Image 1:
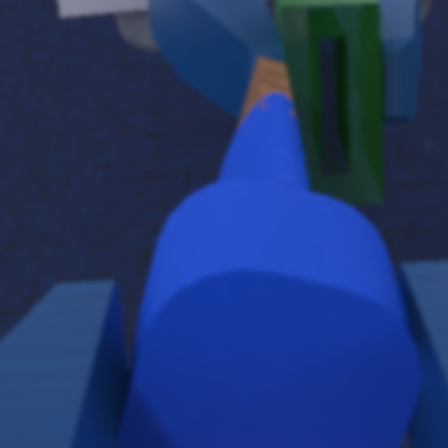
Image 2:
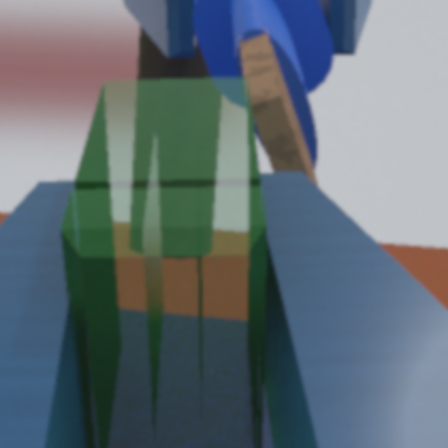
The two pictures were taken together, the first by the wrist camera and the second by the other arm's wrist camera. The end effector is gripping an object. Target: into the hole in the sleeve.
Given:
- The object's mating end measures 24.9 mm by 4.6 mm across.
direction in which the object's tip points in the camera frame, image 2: [-0.05, 0.45, -0.89]
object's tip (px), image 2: (292, 178)
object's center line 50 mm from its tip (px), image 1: (257, 244)
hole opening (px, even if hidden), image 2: (180, 220)
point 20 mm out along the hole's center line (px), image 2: (183, 157)

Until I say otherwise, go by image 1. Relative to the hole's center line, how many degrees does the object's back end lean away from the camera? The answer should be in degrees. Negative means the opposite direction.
0
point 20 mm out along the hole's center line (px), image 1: (345, 141)

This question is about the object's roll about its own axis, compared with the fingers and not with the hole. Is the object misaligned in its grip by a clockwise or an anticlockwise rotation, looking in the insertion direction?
Clockwise

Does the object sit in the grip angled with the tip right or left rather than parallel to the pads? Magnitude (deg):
0 degrees

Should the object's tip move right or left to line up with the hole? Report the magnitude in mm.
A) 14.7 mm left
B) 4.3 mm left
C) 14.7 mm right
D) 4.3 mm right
C

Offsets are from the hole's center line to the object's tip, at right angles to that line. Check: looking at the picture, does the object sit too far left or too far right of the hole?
Too far left
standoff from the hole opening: 11.2 mm
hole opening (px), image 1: (334, 107)
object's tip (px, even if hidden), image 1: (251, 128)
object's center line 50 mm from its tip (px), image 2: (269, 65)
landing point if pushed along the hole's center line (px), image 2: (299, 215)
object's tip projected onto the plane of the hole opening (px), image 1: (250, 109)

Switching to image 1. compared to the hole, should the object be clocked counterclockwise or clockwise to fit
counterclockwise

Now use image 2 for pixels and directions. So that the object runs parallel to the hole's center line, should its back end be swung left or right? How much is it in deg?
0 degrees
